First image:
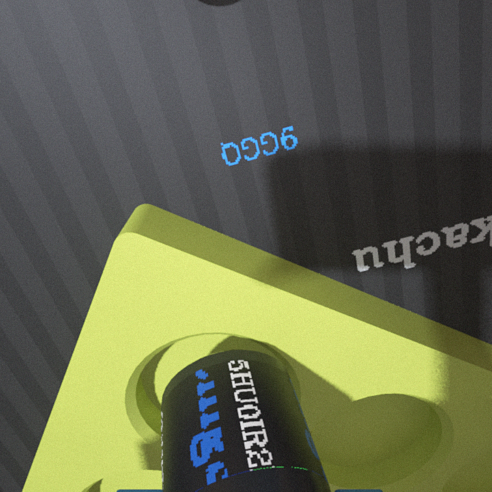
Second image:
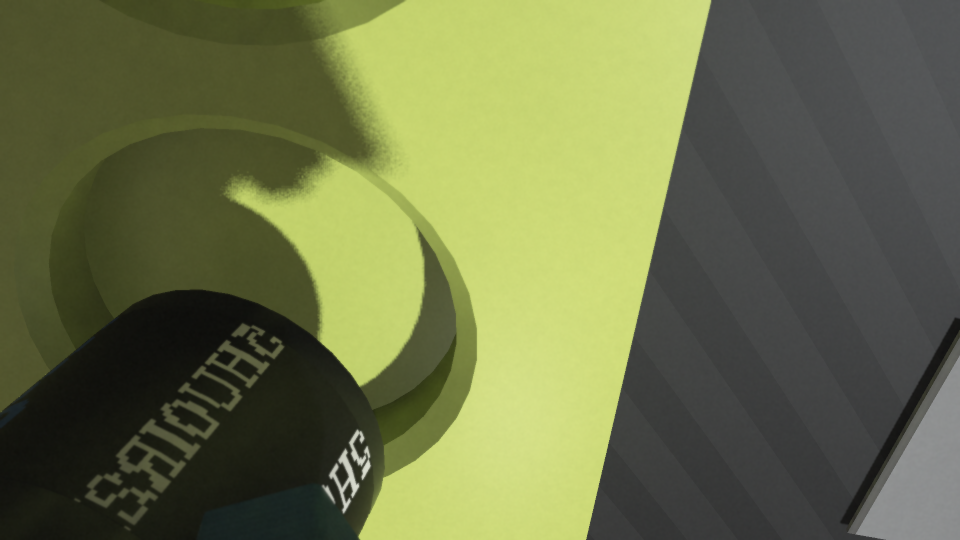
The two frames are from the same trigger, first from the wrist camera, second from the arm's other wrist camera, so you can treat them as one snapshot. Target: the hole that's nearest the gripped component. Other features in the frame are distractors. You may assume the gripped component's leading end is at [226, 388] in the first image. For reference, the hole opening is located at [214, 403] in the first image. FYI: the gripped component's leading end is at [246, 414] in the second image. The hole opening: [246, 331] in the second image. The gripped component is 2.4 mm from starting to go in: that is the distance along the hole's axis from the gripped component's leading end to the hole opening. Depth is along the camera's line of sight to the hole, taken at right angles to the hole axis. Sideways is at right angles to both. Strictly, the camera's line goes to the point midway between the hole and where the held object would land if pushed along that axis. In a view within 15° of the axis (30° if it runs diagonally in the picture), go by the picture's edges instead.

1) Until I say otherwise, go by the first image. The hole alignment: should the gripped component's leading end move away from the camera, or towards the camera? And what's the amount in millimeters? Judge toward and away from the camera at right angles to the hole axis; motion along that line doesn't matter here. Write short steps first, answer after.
The first image: leading end at [226, 388], hole at [214, 403]
The second image: leading end at [246, 414], hole at [246, 331]
Let g be the gap along the axis, d the offset away from the first image's camera, and s the offset to the right in the first image
s ≈ 2.7 mm
In the first image it looks -3.1 mm out along the axis: 0.73 g + 0.68 d - 0.01 s = -3.1
In the second image it looks 6.7 mm out along the axis: 0.66 g - 0.5 d + 0.55 s = 6.7
Solving: g = 2.5 mm, d = -7.2 mm
Final answer: Away, 7.2 mm

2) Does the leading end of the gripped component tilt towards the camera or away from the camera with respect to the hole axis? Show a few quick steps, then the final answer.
Leading end at [226, 388]
10 mm back along its center line: [234, 430]
If it were straight, that would be at [227, 427]
The difference has a component of 4.7 px away from the camera
At about 3.61 px/mm, that's 4.7 / 3.61 = 1.3 mm
Its back end leans asin(1.3 / 10) = 7° that way, so its leading end points towards the camera
Final answer: Towards

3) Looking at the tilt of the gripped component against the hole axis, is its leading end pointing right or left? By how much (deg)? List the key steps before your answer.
Leading end at [226, 388]
10 mm back along its center line: [234, 430]
If it were straight, that would be at [227, 427]
The difference has a component of 7.2 px right
At about 5.09 px/mm, that's 7.2 / 5.09 = 1.4 mm
Its back end leans asin(1.4 / 10) = 8° that way, so its leading end points left
Final answer: Left, 8°

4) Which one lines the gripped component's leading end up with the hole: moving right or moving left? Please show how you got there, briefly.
Leading end at [226, 388], hole at [214, 403]
Gap along the axis ≈ 2.4 mm
Pushed straight in, it lands at [226, 380]
Its miss has a component of 11.8 px right
Scale that way ≈ 4.38 px/mm
Offset = 11.8 / 4.38 = 2.7 mm
Final answer: Left
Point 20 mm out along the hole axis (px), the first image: [212, 489]
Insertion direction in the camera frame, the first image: [-0.07, -0.41, 0.91]
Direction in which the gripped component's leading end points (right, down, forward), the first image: [-0.20, -0.52, 0.83]
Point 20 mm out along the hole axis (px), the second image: [156, 505]
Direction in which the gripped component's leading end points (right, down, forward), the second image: [0.26, -0.46, 0.85]
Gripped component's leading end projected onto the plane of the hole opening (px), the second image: [254, 396]

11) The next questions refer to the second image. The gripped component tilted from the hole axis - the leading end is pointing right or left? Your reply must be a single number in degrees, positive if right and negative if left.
+11

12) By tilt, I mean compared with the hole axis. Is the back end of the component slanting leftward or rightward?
It slants leftward.
